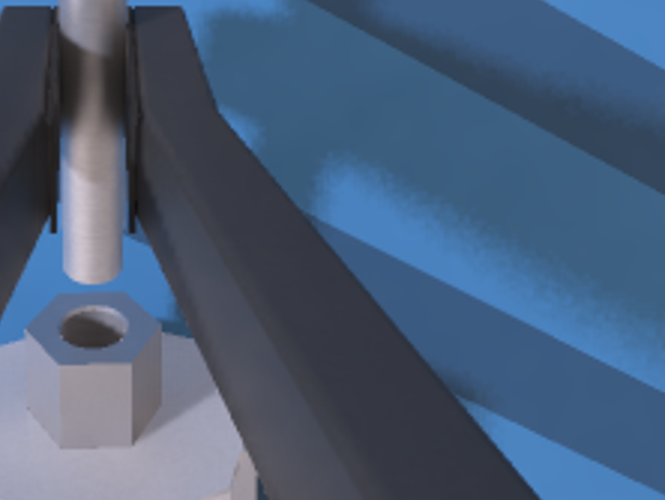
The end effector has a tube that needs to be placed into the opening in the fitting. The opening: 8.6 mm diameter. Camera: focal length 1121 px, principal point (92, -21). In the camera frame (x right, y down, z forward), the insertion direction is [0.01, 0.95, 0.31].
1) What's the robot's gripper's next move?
Swing the tube's rear end 7° away from the camera, pivoting on its tip. Move the tube 0.7 mm away from the camera. Then slide it straight in.
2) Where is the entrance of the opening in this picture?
(93, 326)
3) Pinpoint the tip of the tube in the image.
(92, 264)
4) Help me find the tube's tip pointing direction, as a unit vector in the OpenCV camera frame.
[0.00, 0.90, 0.43]
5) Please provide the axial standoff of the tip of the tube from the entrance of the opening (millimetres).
10.0
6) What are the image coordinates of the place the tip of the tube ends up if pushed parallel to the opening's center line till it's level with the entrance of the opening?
(93, 329)
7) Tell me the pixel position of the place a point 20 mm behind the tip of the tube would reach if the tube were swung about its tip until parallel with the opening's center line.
(90, 124)
